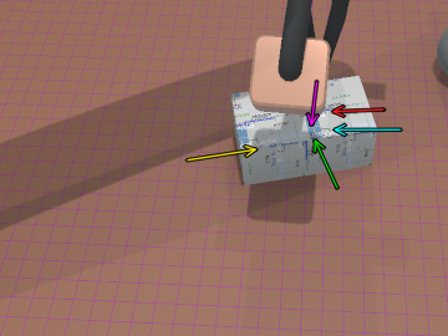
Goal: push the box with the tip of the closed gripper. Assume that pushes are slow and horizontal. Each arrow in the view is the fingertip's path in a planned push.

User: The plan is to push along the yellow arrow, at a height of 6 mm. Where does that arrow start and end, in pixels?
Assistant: From (187, 160) to (255, 149)

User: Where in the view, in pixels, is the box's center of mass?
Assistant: (302, 130)

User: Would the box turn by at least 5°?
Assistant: No.
